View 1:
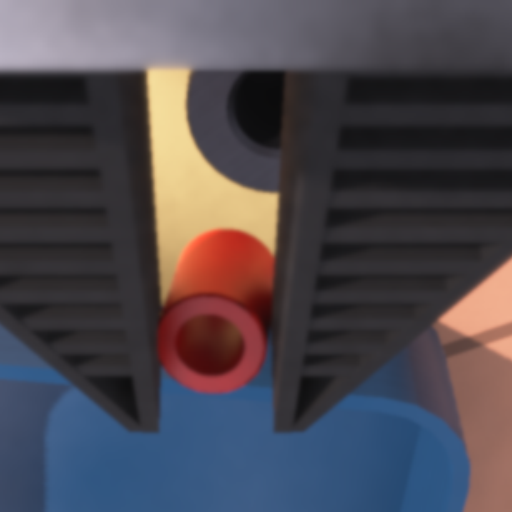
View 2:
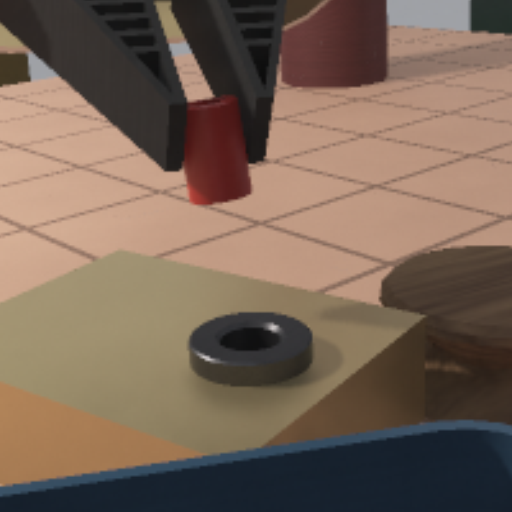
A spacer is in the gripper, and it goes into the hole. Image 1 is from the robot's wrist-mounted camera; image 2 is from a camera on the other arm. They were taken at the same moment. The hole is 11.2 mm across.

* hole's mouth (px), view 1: (279, 109)
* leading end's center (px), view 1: (228, 275)
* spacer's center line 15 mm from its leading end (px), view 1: (210, 342)
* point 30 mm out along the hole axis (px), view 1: (283, 224)
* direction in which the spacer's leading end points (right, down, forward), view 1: [0.12, -0.50, 0.86]
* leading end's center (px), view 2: (221, 196)
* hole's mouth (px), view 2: (250, 335)
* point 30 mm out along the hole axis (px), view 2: (242, 178)
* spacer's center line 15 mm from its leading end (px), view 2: (205, 106)
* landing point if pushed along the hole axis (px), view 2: (230, 355)
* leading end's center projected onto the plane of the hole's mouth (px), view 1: (233, 157)

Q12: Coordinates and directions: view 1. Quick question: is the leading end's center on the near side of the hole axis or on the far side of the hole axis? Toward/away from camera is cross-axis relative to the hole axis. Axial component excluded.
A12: far side

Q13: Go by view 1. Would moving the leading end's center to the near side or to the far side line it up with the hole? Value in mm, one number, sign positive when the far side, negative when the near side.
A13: -6

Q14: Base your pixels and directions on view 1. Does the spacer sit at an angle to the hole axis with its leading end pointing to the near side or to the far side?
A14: far side

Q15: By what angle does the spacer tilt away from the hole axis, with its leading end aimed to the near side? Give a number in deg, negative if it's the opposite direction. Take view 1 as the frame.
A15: -6

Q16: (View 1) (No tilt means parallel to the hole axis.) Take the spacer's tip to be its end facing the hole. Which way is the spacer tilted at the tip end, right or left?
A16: Right

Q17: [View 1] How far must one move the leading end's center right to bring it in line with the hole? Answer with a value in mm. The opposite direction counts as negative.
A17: 6

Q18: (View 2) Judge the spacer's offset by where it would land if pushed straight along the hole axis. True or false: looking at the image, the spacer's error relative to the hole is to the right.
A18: False

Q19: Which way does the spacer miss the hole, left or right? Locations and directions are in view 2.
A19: left

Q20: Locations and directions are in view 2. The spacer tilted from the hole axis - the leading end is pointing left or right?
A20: right

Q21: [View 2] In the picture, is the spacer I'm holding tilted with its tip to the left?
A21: No
